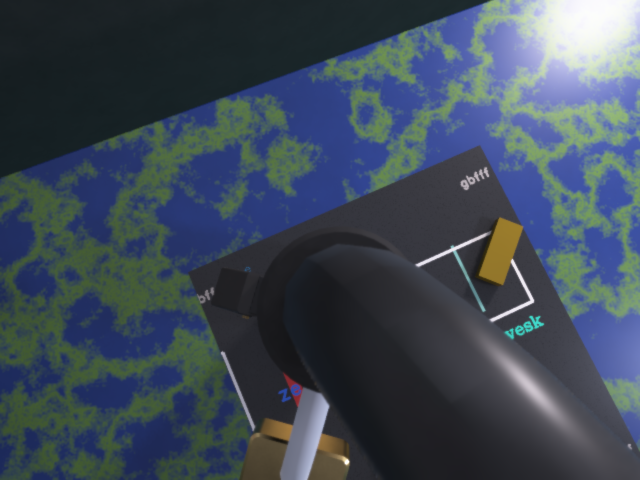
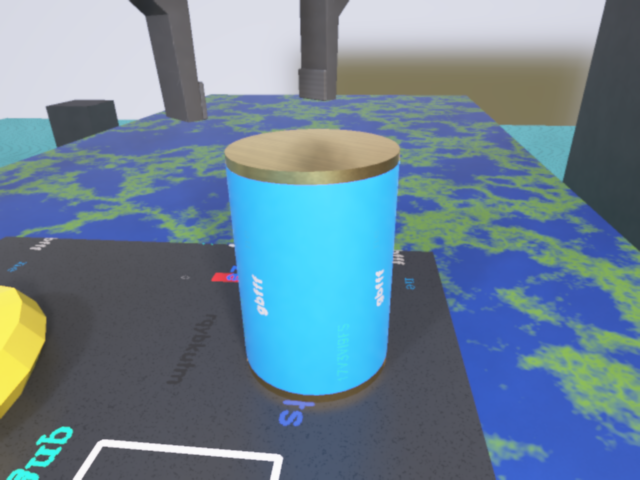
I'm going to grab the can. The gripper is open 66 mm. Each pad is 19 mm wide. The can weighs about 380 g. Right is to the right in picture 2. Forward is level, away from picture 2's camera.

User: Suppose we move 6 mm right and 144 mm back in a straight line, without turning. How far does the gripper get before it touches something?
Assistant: All the way
